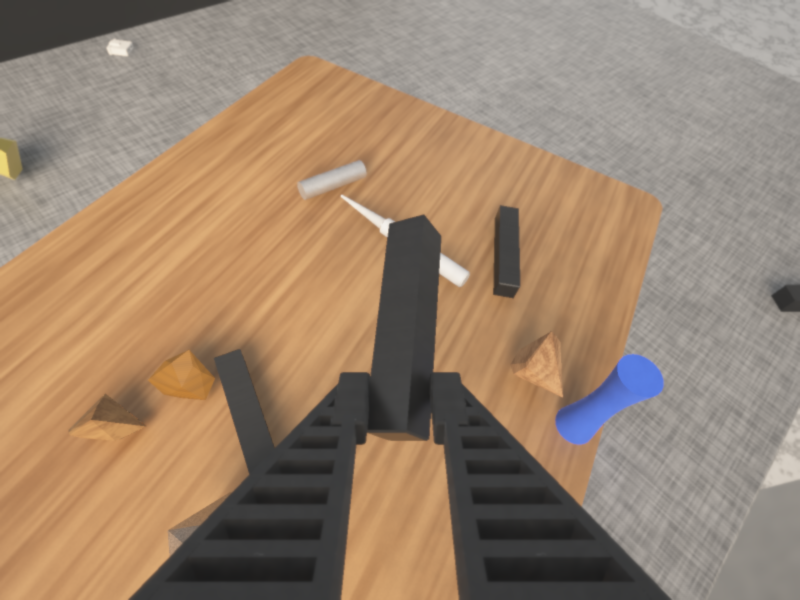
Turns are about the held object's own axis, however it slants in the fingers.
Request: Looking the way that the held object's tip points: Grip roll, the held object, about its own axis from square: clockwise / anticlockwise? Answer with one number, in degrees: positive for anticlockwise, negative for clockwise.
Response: 30

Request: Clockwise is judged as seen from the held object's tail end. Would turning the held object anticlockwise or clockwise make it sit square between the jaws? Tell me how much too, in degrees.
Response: 30 deg clockwise

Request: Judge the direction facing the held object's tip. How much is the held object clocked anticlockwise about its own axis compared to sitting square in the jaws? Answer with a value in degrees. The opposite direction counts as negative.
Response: -30
